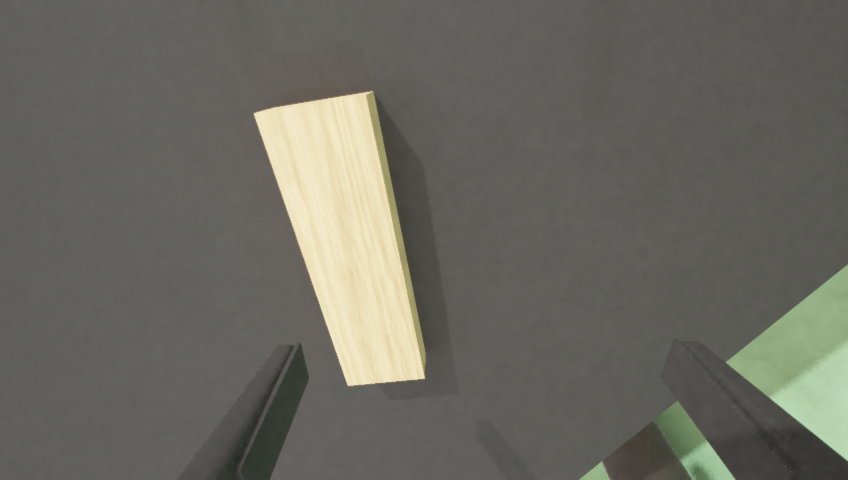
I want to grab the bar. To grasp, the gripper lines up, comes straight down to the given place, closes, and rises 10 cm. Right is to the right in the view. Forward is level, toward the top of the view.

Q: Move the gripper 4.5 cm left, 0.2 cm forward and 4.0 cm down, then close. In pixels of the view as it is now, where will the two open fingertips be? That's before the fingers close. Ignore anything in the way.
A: [220, 275] and [480, 271]

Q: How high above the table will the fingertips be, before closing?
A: 1.9 cm

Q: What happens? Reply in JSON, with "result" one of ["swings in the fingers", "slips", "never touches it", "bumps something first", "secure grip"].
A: {"result": "never touches it"}
